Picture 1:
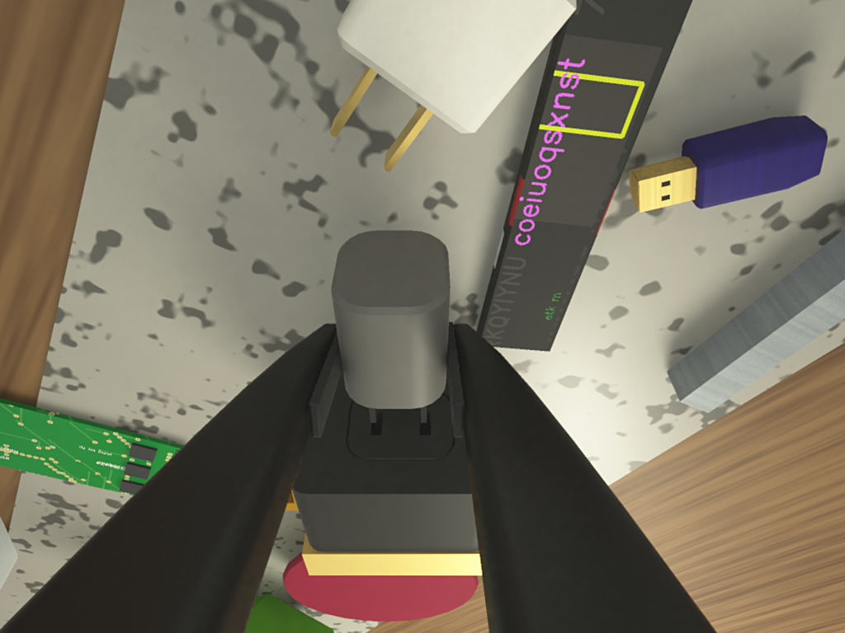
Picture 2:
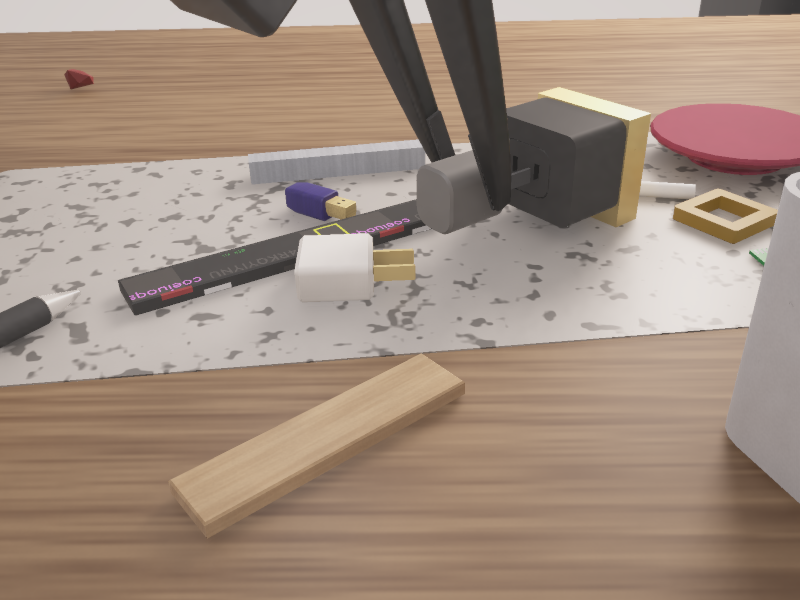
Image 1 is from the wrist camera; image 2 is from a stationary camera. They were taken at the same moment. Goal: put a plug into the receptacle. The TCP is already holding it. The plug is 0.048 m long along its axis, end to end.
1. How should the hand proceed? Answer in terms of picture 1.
It's lined up and straight, so push it straight in.

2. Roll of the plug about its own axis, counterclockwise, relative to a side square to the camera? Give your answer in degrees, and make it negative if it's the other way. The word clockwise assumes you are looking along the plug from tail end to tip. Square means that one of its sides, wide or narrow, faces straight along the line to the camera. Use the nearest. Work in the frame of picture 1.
-4
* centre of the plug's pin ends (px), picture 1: (399, 413)
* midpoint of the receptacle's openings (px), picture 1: (401, 422)
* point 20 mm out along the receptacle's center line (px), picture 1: (398, 372)
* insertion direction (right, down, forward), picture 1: [0.00, 0.73, 0.68]
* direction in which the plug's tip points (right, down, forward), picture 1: [0.00, 0.73, 0.68]
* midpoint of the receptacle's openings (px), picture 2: (525, 168)
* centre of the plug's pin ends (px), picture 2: (519, 170)
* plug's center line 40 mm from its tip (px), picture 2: (447, 195)
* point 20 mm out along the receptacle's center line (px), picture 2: (491, 180)
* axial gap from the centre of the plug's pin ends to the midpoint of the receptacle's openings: 4.4 mm
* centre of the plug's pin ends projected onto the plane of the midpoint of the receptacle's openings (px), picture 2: (526, 168)
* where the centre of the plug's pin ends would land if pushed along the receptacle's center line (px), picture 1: (399, 423)
